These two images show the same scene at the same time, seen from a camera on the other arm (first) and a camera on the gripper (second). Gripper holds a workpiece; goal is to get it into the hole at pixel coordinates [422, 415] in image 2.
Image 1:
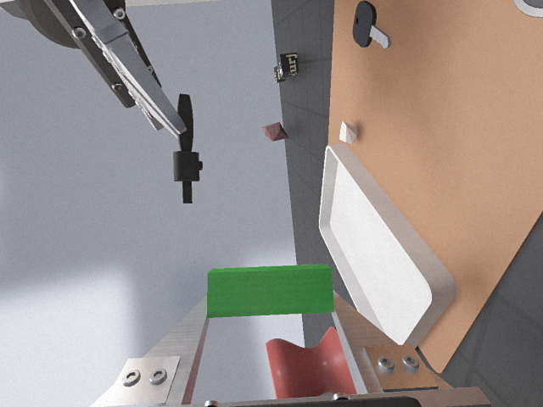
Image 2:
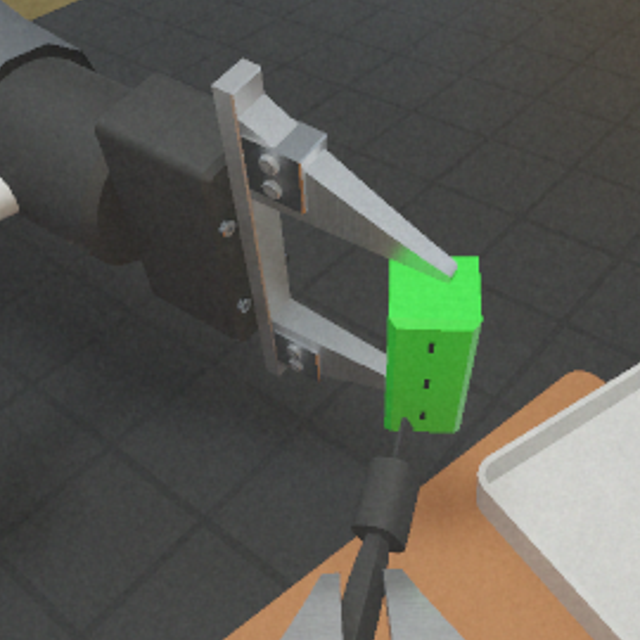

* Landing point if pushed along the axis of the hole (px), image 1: (185, 269)
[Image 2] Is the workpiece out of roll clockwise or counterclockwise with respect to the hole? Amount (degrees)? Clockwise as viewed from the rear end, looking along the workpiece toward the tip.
Hard to tell from this view: probably between 2° counterclockwise and 38° counterclockwise. I'd look again from closer, or from another side.
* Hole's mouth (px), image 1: (302, 265)
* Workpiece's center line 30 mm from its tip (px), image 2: (368, 577)
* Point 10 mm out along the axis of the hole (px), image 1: (301, 243)
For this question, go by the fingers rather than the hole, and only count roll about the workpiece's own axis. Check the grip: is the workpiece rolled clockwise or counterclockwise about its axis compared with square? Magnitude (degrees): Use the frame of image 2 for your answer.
Can't tell exactly from this view: somewhere between 8° clockwise and 28° counterclockwise. A closer look or another angle would help.
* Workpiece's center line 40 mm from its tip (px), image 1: (184, 116)
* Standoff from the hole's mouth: 29.6 mm
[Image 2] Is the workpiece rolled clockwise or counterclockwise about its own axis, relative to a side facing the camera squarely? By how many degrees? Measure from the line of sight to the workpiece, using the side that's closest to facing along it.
Hard to tell from this view: probably between 6° counterclockwise and 56° counterclockwise. A closer look or another angle would help.
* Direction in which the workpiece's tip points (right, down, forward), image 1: [0.03, 1.00, 0.01]
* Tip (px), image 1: (187, 203)
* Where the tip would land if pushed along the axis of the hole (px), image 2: (409, 296)
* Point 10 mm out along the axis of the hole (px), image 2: (422, 449)
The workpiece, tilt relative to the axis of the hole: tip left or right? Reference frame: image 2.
Right
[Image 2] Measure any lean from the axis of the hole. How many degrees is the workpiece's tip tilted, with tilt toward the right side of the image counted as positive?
12°
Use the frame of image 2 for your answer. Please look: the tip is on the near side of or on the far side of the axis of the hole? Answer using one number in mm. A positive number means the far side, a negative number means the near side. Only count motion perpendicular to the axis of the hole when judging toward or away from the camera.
-52.6
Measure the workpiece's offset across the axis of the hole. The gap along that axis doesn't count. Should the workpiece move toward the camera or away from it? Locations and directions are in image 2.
away
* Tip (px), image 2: (408, 422)
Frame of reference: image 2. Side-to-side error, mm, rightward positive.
-3.2 mm
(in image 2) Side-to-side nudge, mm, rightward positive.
3.2 mm
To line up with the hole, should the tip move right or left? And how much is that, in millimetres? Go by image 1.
Right, 52.7 mm
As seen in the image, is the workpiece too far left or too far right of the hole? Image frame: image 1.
Too far left
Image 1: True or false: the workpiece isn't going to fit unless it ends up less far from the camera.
False
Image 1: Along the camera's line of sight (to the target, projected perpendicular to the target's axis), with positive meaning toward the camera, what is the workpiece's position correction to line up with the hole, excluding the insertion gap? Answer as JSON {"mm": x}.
{"mm": -2.5}
